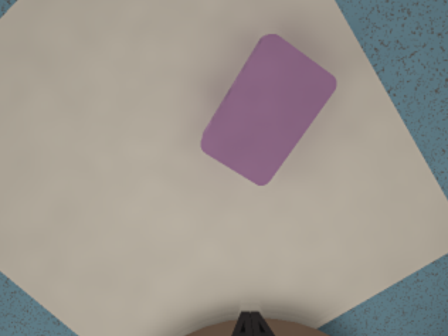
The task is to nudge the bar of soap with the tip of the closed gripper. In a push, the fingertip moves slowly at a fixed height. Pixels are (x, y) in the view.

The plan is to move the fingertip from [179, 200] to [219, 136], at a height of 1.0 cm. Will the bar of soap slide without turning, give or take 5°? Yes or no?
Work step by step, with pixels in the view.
In the view, it goes mostly up.
The center of mass is at [264, 112].
The push's line passes left of the center of mass.
Pushing up, left of the center of mass, turns it clockwise.
Answer: No
